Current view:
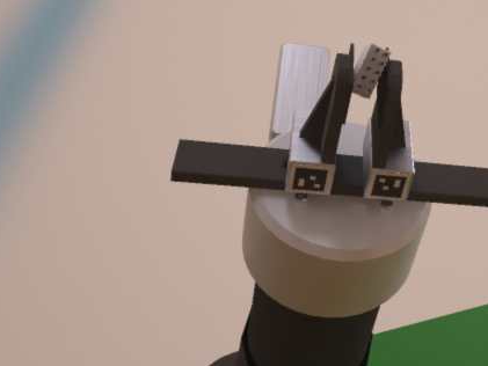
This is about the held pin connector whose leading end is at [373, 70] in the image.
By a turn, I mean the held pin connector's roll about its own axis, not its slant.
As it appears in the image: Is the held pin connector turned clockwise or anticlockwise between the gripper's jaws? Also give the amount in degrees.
18.6° clockwise

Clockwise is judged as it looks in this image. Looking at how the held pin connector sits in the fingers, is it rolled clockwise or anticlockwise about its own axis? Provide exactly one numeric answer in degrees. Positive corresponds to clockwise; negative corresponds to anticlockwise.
18.6

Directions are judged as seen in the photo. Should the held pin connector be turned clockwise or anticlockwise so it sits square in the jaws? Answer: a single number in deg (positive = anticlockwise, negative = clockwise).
18.6
